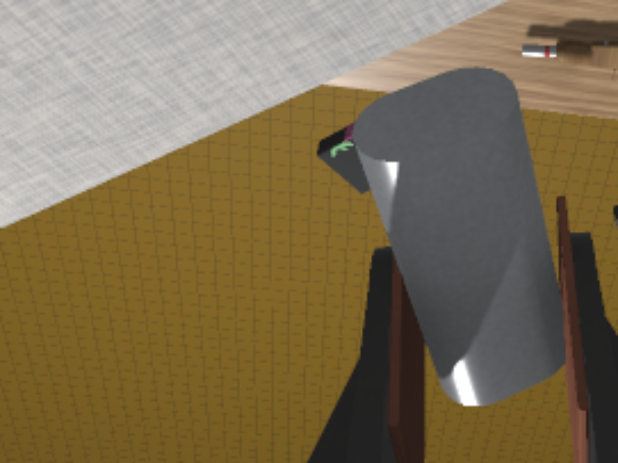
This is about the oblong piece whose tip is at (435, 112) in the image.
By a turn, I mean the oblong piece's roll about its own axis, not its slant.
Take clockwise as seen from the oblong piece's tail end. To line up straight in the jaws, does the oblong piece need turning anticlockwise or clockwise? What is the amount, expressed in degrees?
20 degrees anticlockwise
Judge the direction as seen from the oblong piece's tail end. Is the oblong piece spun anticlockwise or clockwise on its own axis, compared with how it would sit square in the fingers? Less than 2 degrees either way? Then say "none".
Clockwise
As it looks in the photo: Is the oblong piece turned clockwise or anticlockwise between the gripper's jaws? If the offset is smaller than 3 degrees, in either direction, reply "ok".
Anticlockwise
